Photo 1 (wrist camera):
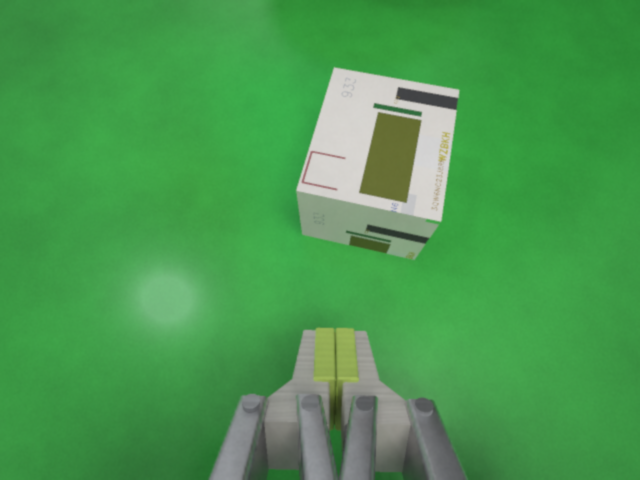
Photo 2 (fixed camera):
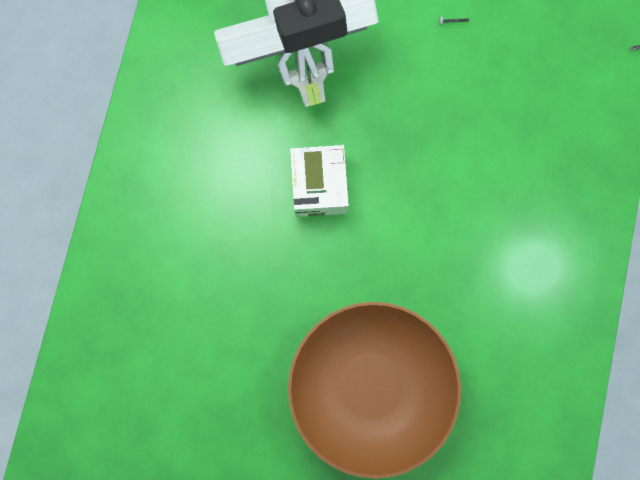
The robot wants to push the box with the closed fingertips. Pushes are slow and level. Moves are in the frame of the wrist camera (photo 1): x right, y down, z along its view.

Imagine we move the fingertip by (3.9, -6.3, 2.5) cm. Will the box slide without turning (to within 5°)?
No

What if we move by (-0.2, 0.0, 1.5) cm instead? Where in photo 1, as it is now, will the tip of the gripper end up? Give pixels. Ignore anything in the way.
(326, 341)

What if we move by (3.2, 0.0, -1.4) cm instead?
(441, 366)

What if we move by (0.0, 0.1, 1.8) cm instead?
(332, 341)

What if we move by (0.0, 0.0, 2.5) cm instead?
(331, 334)

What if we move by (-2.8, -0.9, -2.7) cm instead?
(236, 348)

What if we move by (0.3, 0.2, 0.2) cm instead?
(342, 355)

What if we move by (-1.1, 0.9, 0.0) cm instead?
(303, 378)
